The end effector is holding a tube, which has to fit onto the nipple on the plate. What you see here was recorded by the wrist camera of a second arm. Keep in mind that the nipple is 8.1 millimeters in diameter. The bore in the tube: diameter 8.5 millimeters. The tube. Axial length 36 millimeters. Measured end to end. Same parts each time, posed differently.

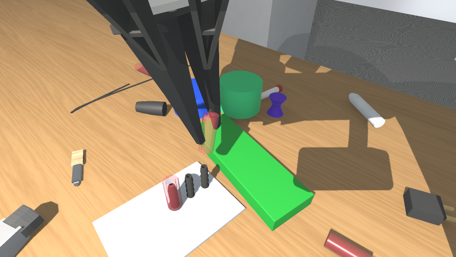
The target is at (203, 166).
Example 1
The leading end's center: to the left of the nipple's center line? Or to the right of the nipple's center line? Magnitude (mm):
Right, 3 mm
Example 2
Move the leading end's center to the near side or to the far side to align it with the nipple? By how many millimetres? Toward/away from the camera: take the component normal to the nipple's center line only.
Near side, 4 mm
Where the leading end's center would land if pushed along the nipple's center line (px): (206, 163)
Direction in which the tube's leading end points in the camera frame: [-0.16, 0.89, 0.42]

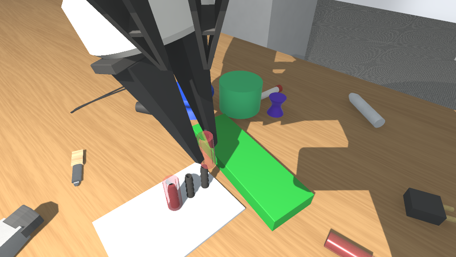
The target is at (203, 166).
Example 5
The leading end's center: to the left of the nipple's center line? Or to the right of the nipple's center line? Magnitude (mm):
Right, 4 mm
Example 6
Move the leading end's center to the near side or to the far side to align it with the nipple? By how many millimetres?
Far side, 3 mm
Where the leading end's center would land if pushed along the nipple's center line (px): (208, 168)
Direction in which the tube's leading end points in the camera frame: [0.04, 0.71, 0.71]

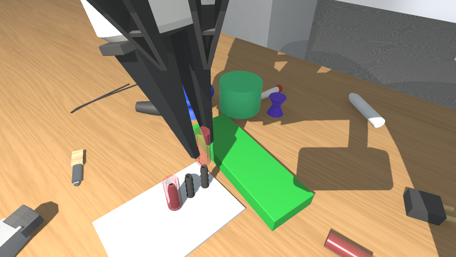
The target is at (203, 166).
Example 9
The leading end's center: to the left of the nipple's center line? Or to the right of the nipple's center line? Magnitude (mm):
0 mm
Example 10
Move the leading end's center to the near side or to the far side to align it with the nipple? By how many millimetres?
0 mm
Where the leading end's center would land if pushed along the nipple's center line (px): (203, 166)
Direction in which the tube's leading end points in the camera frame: [-0.02, 0.77, 0.64]

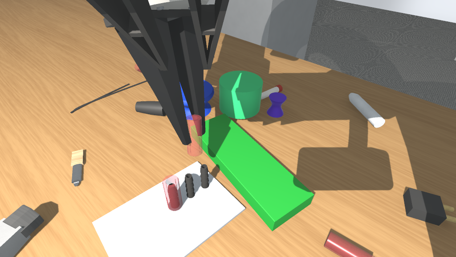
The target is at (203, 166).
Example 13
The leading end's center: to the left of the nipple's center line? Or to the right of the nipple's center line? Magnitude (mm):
Left, 7 mm
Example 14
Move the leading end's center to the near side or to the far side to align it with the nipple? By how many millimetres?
Near side, 7 mm
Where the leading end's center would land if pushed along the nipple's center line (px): (195, 162)
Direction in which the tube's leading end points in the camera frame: [-0.02, 0.89, 0.45]

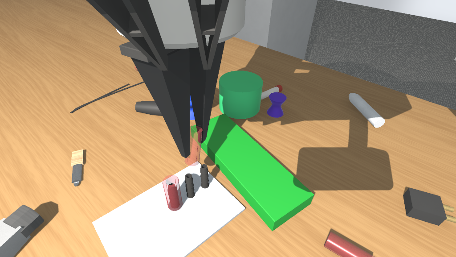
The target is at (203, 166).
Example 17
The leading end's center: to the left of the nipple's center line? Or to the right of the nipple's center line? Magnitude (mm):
Left, 11 mm
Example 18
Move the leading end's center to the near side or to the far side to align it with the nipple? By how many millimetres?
Near side, 4 mm
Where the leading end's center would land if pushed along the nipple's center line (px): (192, 164)
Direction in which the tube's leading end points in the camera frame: [-0.13, 0.86, 0.49]

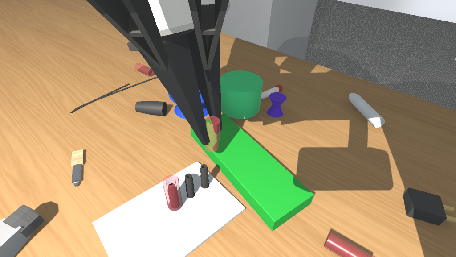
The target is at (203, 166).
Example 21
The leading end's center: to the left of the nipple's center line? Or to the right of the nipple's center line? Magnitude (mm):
Right, 9 mm
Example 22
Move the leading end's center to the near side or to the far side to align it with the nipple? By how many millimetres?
Near side, 25 mm
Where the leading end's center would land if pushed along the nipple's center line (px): (212, 147)
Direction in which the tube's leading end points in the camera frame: [-0.05, 0.75, 0.66]

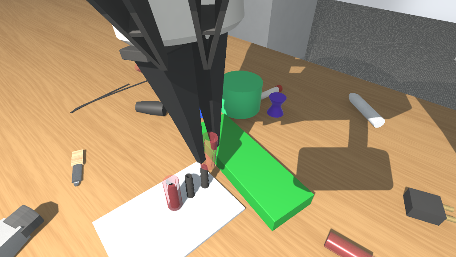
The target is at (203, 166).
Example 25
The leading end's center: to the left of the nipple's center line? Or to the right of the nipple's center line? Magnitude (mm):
Right, 3 mm
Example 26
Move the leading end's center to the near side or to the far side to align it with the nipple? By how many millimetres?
Far side, 3 mm
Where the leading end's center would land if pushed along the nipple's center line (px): (207, 168)
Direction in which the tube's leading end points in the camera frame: [-0.11, 0.74, 0.67]

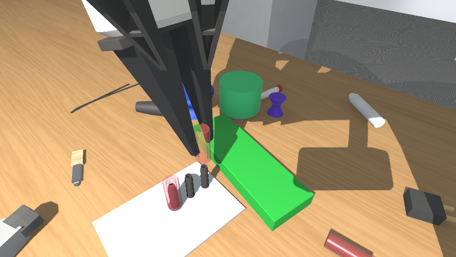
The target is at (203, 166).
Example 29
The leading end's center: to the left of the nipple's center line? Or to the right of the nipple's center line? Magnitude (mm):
0 mm
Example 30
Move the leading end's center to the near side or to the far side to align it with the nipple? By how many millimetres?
0 mm
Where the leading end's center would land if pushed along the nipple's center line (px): (203, 166)
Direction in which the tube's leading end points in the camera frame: [-0.01, 0.77, 0.64]
